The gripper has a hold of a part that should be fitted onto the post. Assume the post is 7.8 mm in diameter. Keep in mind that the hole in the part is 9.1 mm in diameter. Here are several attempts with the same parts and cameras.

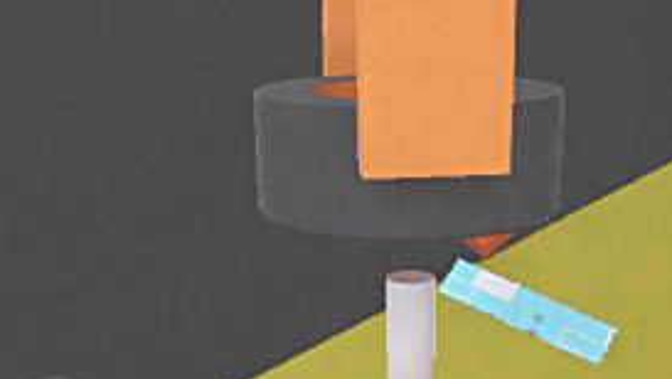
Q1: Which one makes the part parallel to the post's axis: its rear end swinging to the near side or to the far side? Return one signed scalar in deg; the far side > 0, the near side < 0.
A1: 0
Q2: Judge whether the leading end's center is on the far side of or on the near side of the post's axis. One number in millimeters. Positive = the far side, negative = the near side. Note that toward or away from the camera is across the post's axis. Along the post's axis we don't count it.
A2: 0.0
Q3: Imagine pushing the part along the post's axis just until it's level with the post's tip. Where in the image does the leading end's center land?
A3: [410, 277]
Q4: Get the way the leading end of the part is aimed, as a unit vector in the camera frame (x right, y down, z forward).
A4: [0.00, 0.96, 0.27]

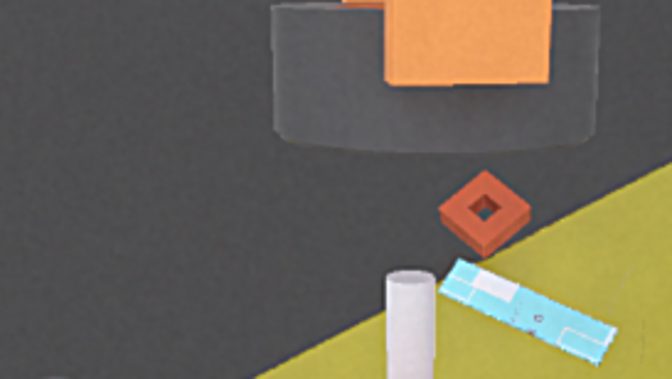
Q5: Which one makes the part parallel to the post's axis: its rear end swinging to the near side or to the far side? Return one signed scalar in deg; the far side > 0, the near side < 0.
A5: 0
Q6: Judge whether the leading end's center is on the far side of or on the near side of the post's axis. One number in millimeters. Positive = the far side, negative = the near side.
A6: -6.1
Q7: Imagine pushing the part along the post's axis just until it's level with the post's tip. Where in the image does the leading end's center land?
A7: [434, 288]
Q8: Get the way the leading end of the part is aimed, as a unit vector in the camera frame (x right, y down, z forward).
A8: [0.00, 0.97, 0.26]

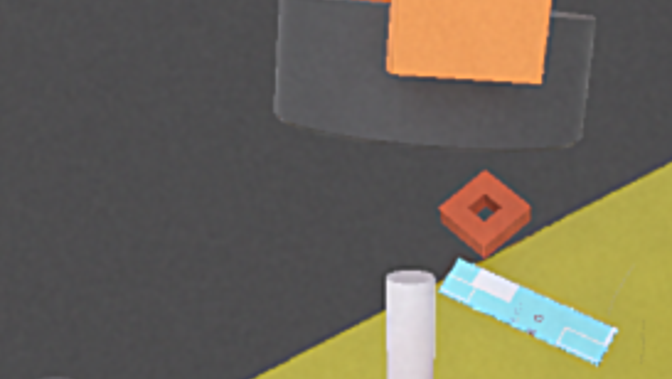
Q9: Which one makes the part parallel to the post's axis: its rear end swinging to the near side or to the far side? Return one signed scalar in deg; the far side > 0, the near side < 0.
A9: 0
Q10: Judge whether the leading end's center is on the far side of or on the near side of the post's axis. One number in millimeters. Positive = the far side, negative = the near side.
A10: -0.2
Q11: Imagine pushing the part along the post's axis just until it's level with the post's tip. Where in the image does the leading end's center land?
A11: [427, 277]
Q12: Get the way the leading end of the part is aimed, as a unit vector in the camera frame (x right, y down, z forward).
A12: [-0.08, 0.96, 0.26]

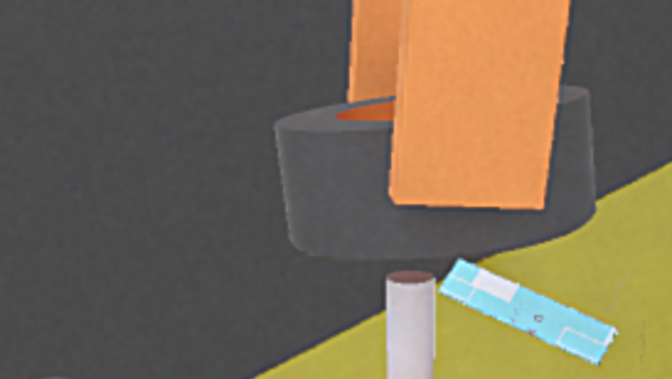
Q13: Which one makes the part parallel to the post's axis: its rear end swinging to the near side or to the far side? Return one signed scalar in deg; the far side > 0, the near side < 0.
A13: -1
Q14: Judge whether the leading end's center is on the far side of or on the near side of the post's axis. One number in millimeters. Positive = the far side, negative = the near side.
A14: -4.1
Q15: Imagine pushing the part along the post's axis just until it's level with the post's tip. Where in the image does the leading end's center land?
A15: [442, 284]
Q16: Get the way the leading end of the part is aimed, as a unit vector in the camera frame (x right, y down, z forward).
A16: [0.10, 0.96, 0.24]

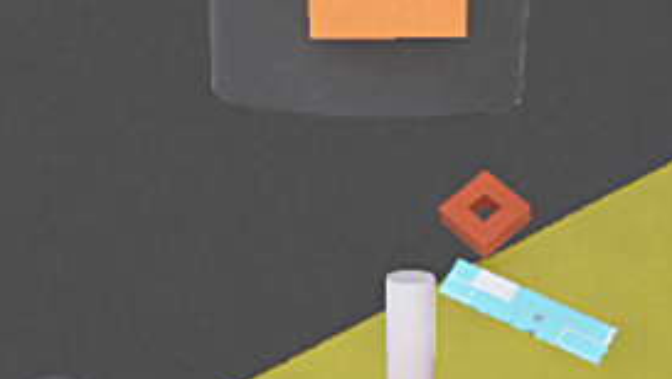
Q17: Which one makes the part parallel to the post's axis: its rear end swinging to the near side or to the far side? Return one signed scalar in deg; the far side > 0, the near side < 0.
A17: 2
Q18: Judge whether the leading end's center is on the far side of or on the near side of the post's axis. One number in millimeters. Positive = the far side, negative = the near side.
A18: 0.3
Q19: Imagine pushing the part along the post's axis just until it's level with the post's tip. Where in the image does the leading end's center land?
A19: [370, 277]
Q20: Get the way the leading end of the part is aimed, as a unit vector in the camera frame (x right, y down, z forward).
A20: [-0.04, 0.95, 0.31]
